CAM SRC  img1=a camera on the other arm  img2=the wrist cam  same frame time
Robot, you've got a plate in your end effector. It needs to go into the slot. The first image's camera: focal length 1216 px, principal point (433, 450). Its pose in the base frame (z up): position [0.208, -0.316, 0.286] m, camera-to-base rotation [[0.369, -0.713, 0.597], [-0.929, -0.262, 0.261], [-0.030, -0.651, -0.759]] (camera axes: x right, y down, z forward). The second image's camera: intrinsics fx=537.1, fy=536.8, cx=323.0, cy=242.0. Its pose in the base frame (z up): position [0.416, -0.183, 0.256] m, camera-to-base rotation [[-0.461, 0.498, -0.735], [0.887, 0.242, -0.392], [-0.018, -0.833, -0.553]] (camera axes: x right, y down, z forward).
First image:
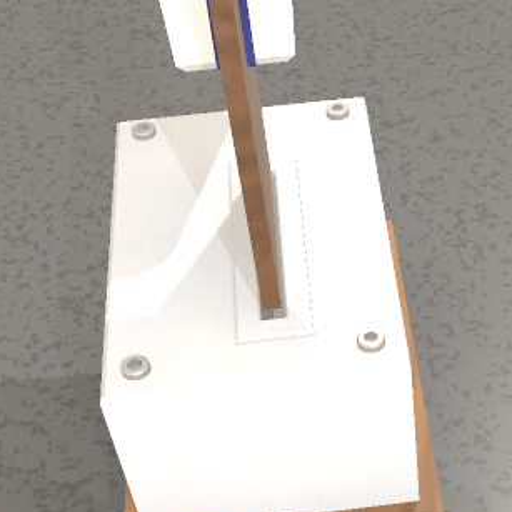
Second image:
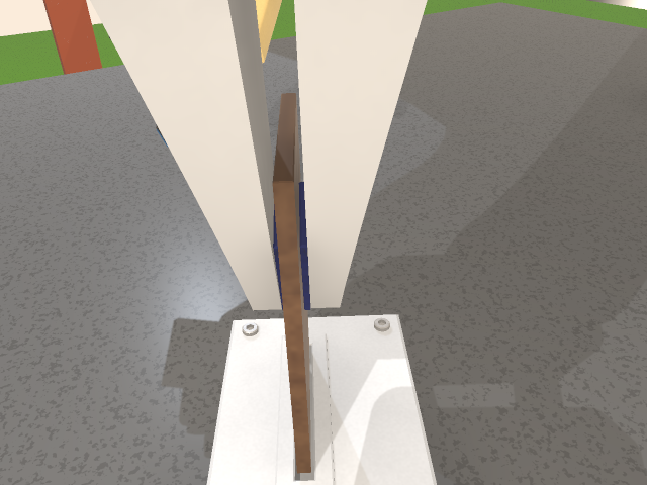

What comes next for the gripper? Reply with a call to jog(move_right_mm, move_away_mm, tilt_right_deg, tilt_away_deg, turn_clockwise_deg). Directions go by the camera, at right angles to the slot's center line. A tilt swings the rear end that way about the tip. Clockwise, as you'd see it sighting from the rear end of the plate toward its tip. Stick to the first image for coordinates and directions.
jog(0.0, 0.0, 0, 0, 0)
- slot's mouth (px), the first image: (267, 239)
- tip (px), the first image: (266, 234)
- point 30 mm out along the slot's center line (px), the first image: (240, 82)
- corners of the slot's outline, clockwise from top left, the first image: (251, 171), (274, 169), (285, 316), (260, 319)
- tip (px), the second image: (304, 399)
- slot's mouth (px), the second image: (304, 403)
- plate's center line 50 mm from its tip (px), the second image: (292, 214)
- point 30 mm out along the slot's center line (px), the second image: (298, 304)
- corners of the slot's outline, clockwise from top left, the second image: (296, 344), (311, 344), (314, 478), (294, 479)
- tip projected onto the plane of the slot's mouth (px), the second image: (304, 403)
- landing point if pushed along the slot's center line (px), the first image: (267, 239)
